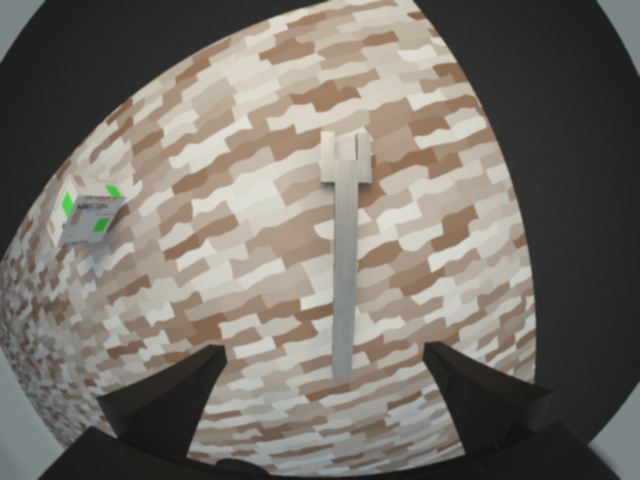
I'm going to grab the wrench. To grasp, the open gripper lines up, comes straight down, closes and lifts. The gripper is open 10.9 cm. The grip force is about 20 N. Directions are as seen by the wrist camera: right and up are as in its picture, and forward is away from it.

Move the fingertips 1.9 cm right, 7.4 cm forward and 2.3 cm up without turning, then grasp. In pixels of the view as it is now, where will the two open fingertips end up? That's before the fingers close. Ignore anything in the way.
(278, 290) and (411, 286)

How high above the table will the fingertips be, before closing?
2.0 cm

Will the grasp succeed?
No.
